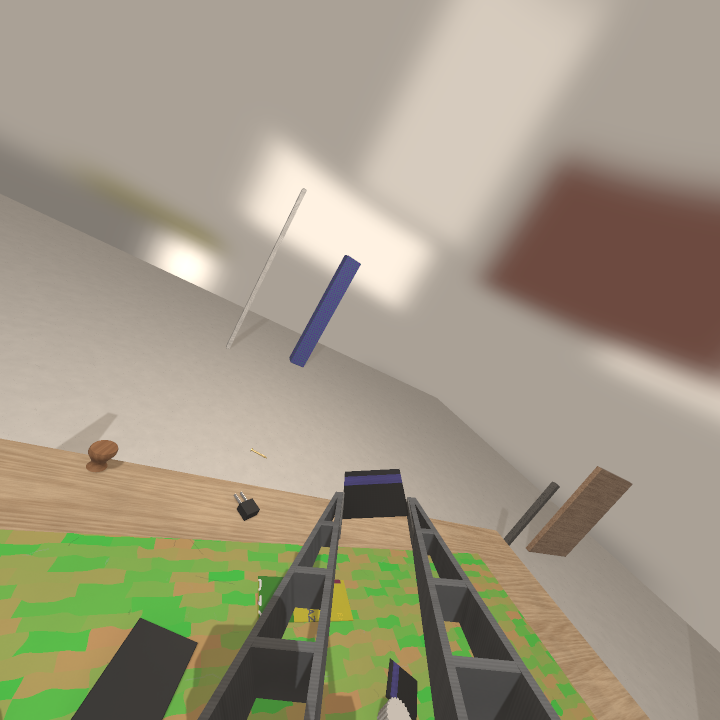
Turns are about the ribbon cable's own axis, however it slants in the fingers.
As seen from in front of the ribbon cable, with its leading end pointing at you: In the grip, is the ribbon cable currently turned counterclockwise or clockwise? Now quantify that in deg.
Clockwise, 7 degrees
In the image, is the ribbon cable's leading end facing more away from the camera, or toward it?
Away
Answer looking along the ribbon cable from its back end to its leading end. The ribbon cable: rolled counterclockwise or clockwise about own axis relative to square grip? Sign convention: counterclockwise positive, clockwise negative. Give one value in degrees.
7
